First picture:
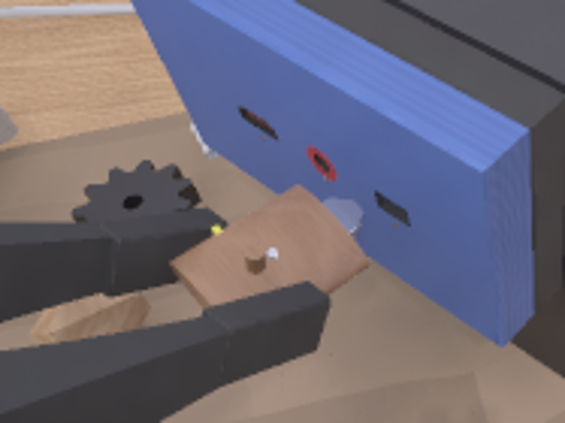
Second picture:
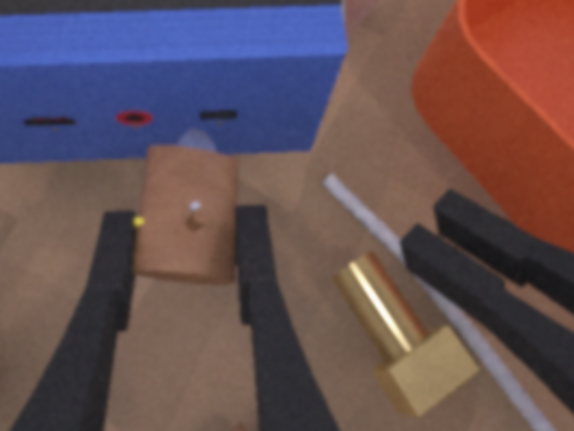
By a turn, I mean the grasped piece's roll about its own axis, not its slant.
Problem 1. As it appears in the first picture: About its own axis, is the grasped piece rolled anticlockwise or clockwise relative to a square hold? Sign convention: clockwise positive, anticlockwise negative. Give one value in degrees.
19
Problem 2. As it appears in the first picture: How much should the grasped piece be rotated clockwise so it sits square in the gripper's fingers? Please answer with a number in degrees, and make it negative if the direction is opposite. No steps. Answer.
-19
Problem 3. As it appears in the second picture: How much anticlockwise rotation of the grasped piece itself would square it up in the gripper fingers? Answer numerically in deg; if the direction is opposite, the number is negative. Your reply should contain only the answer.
19
